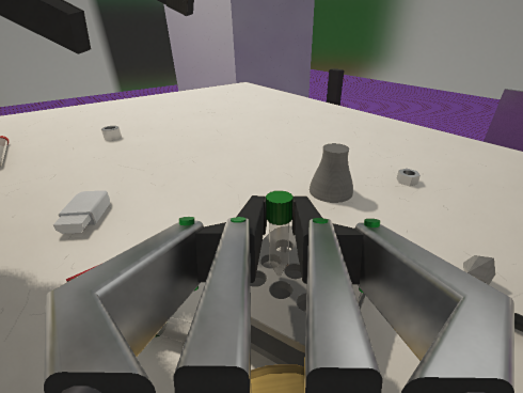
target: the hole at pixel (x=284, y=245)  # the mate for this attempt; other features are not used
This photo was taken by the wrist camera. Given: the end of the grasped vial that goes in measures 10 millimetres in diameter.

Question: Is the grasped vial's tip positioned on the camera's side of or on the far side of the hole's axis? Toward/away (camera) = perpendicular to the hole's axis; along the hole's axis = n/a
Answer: Camera's side

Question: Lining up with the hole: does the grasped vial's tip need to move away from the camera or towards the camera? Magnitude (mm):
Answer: 26 mm away

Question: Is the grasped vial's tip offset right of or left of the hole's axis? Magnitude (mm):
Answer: 3 mm left

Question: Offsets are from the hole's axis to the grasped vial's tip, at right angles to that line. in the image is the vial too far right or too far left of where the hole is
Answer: too far left

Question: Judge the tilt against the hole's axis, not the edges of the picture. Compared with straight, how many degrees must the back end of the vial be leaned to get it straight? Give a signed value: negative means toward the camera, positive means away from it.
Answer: -2°

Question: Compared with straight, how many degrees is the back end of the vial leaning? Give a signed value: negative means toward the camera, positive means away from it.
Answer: +2°
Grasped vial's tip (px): (279, 274)
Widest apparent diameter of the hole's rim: 19 px
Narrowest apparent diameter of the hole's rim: 12 px
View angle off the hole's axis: 50 degrees
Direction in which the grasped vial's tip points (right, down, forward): [0.00, 0.86, 0.51]
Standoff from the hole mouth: 2 mm
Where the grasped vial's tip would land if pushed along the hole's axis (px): (278, 277)
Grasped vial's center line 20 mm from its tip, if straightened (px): (279, 246)
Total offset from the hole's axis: 27 mm
